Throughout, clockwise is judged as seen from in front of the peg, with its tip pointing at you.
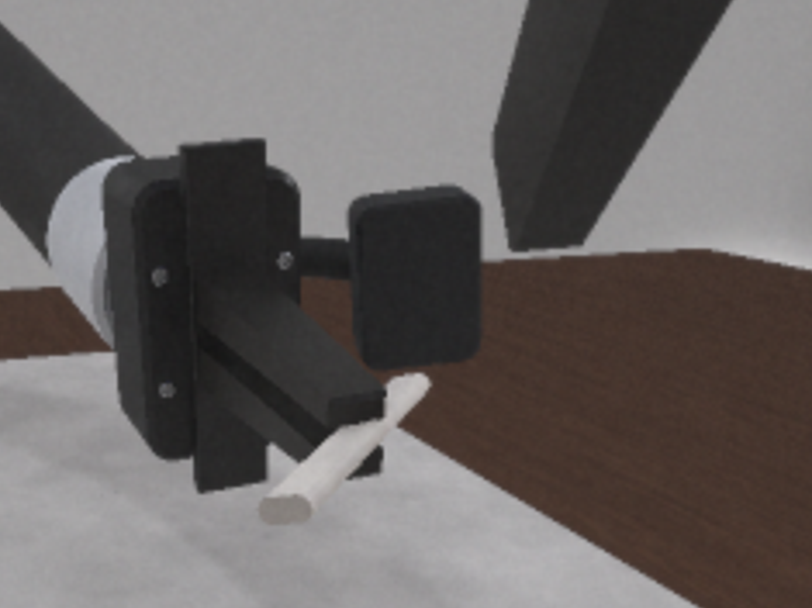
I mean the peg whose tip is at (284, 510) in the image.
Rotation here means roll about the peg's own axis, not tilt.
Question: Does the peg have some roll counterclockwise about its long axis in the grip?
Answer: yes
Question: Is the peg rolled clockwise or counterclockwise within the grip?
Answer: counterclockwise
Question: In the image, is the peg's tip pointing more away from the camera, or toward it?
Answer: toward
